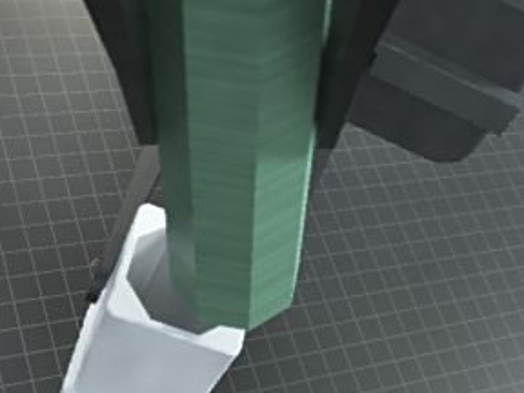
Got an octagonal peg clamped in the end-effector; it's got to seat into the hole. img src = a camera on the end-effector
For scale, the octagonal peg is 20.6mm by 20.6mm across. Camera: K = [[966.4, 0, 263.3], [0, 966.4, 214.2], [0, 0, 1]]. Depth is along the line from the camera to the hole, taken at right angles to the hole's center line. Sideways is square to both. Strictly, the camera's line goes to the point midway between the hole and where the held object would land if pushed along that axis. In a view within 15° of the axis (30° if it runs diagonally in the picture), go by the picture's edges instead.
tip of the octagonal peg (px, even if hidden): (235, 275)
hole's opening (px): (189, 276)
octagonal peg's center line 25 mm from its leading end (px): (236, 190)
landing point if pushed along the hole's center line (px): (226, 289)
